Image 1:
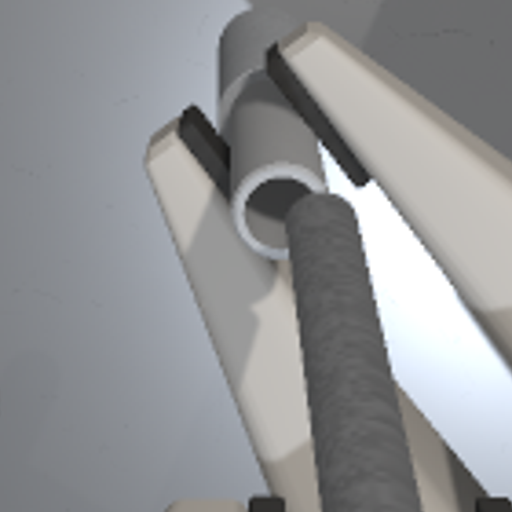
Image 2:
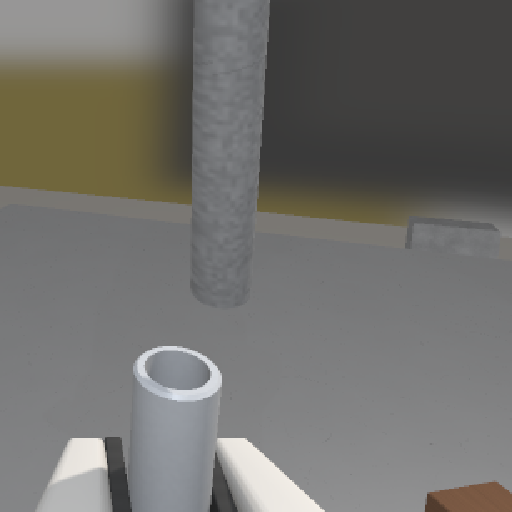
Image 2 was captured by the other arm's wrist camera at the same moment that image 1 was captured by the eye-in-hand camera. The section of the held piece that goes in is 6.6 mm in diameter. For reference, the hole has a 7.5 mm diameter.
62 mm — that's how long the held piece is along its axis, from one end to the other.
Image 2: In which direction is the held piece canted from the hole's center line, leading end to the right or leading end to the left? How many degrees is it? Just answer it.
3° right
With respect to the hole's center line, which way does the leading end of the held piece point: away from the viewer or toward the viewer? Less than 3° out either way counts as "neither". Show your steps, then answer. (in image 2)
If it were straight, the held piece would be seen about 64° from end-on
It's seen about 54° from end-on
Its tail end leans 64 - 54 = 10° toward the viewer, so its leading end points away from the viewer
Answer: Away
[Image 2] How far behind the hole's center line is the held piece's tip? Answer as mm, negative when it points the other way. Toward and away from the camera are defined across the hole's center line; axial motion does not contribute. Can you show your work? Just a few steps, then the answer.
Image 2: leading end at (220, 289), hole at (177, 369)
Image 1: leading end at (321, 223), hole at (282, 213)
Let g be the gap along the axis, d the offset away from image 2's camera, and s the offset to the right in image 2
s ≈ 4.0 mm
In image 2 it looks 9.0 mm out along the axis: 0.83 g + 0.56 d - 0.02 s = 9.0
In image 1 it looks 1.3 mm out along the axis: 0.38 g - 0.89 d - 0.25 s = 1.3
Solving: g = 9.8 mm, d = 1.6 mm
Answer: 1.6
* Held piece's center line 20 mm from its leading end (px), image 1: (347, 373)
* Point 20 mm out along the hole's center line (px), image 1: (293, 308)
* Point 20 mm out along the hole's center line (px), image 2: (188, 204)
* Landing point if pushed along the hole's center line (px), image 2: (213, 366)
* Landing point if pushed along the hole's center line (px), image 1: (313, 183)
